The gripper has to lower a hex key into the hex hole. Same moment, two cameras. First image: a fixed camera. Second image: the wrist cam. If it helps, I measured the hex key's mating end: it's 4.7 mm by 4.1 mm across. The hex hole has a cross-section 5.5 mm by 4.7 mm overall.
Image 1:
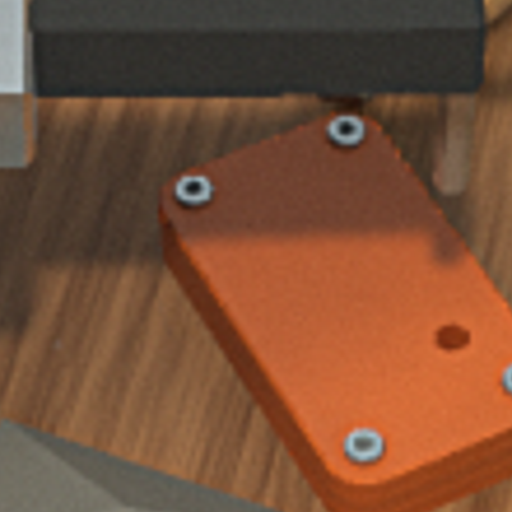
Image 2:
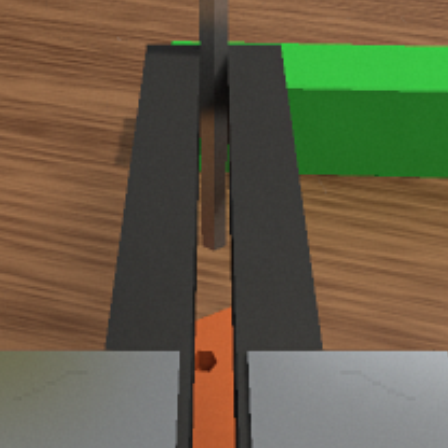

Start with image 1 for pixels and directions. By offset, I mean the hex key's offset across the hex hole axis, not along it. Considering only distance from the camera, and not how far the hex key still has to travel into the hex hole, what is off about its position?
It is too close to the camera
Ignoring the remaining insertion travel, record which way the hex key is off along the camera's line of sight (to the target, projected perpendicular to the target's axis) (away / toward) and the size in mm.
Toward, 2.1 mm
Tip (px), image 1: (451, 182)
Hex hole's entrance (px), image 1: (452, 337)
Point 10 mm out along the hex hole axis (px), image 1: (451, 290)
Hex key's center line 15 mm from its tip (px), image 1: (456, 104)
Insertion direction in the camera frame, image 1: [-0.01, 0.64, 0.77]
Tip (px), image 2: (213, 242)
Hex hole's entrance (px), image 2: (204, 361)
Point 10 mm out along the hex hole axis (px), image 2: (203, 329)
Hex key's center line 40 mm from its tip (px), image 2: (213, 42)
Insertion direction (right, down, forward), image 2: [0.01, 0.80, 0.60]
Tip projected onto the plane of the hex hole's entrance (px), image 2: (214, 360)
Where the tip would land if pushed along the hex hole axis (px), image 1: (454, 349)
